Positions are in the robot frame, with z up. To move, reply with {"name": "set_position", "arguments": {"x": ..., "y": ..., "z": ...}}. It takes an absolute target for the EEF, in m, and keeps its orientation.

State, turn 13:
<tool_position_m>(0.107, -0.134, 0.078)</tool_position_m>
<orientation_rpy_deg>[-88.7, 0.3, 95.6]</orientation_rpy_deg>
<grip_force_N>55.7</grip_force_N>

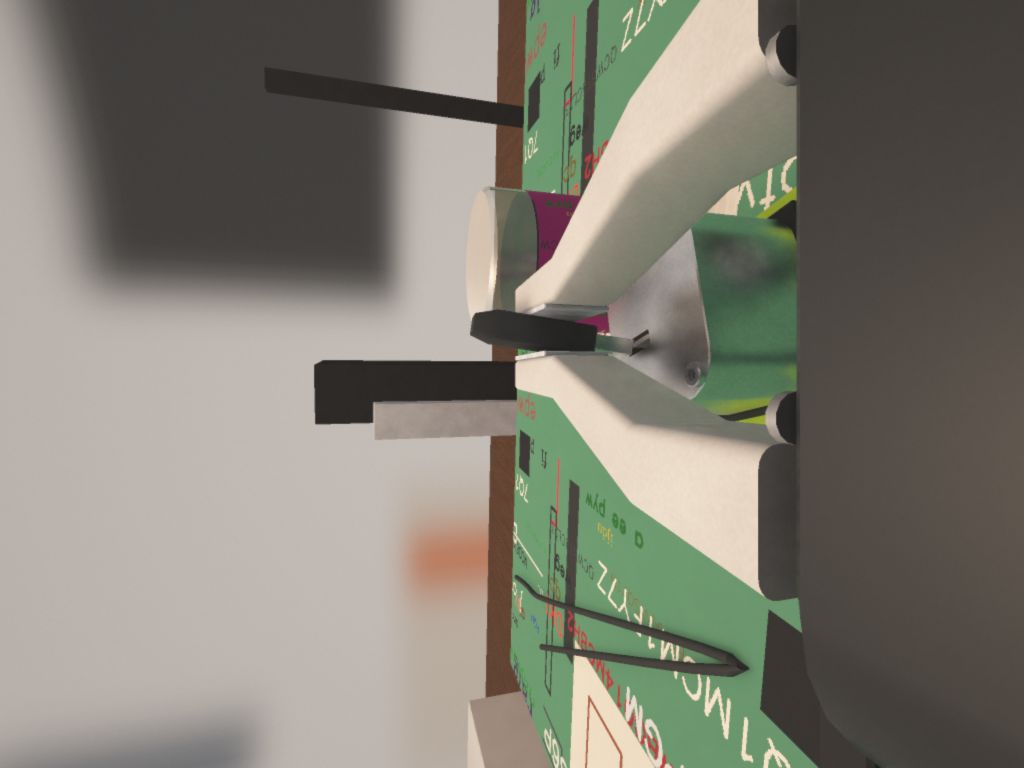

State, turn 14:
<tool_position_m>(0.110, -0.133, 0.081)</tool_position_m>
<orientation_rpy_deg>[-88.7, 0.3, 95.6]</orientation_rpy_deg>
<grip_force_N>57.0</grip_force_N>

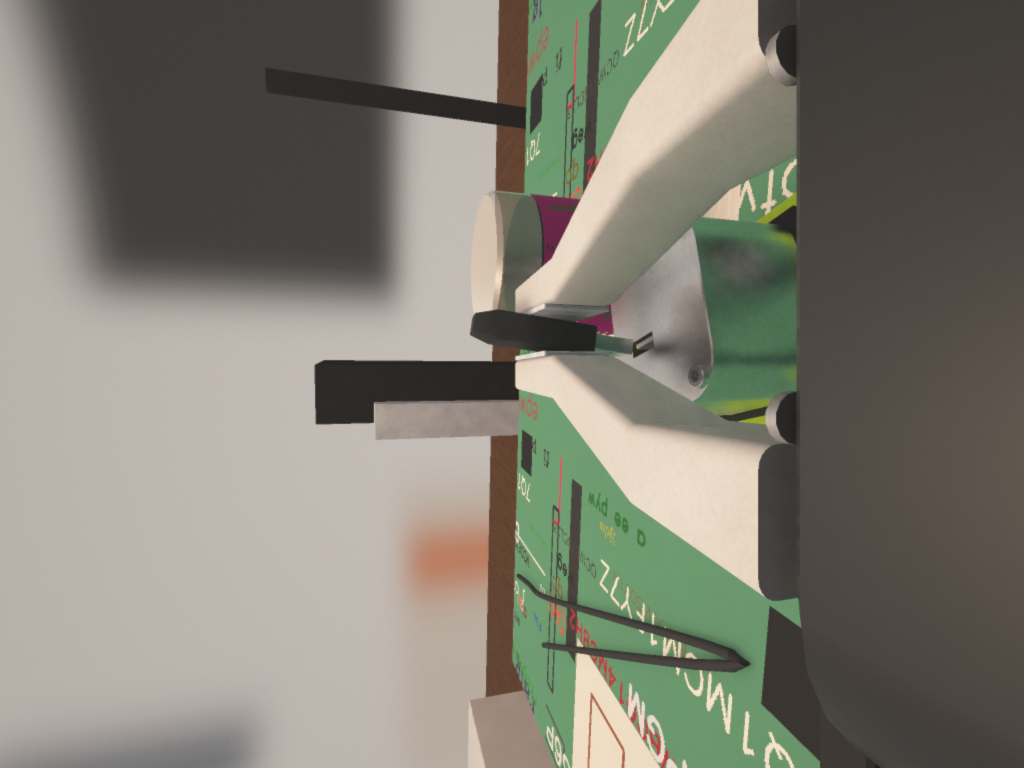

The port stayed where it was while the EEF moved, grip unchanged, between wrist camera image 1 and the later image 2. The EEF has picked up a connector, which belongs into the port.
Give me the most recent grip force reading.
57.0 N

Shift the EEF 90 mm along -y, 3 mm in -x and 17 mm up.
{"name": "set_position", "arguments": {"x": 0.107, "y": -0.223, "z": 0.098}}

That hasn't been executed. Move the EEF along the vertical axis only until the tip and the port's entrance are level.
{"name": "set_position", "arguments": {"x": 0.110, "y": -0.133, "z": 0.075}}
